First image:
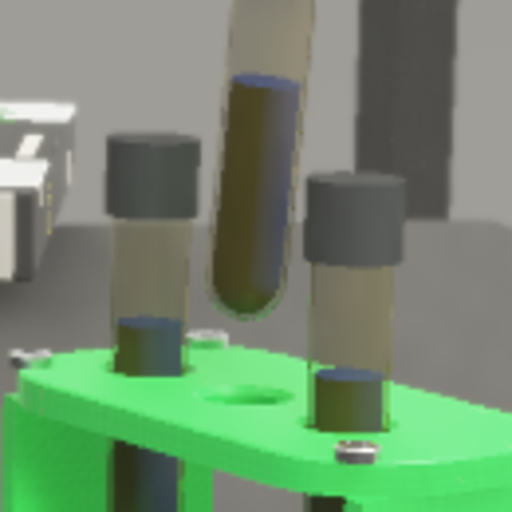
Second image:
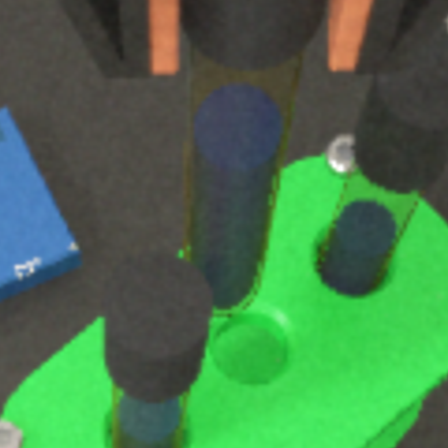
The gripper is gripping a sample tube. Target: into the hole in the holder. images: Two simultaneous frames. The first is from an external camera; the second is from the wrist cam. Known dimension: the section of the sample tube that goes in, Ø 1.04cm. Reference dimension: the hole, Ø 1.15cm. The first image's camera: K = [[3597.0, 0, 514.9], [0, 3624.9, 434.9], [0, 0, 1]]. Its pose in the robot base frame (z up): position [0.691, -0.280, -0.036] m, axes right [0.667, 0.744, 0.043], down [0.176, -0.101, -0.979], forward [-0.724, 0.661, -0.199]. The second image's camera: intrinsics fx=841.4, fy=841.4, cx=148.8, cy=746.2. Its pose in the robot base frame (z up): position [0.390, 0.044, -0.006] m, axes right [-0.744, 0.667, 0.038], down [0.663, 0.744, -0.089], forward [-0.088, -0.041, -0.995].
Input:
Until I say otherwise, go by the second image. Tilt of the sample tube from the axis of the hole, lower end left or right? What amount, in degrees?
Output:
3° right
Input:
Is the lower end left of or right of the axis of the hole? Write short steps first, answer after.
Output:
Lower end at (220, 294), hole at (252, 342)
Gap along the axis ≈ 11.1 mm
Pushed straight in, it lands at (211, 340)
Its miss has a component of 40.1 px left
Scale that way ≈ 6.66 px/mm
Offset = 40.1 / 6.66 = 6.0 mm
=> left
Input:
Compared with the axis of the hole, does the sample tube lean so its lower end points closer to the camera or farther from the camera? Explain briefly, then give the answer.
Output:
Lower end at (220, 294)
30 mm back along its center line: (237, 131)
If it were straight, that would be at (257, 110)
The difference has a component of 24.4 px closer to the camera
At about 9.12 px/mm, that's 24.4 / 9.12 = 2.7 mm
Its tail end leans asin(2.7 / 30) = 5° that way, so its lower end points farther from the camera
=> farther
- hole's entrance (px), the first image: (244, 395)
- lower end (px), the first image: (241, 318)
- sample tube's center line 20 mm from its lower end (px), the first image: (257, 164)
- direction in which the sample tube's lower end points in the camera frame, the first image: [-0.12, 0.96, 0.26]
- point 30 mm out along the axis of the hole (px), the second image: (294, 194)
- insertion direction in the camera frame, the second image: [-0.04, 0.09, 1.00]
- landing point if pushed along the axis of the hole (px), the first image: (239, 404)
